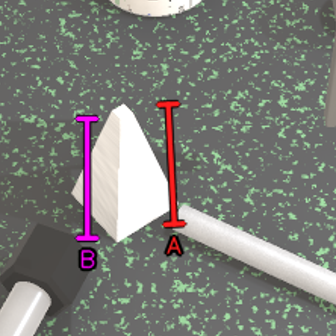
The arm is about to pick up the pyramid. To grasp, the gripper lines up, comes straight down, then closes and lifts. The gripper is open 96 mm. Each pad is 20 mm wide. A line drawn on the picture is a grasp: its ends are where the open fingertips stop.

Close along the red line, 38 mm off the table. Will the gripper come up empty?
Yes
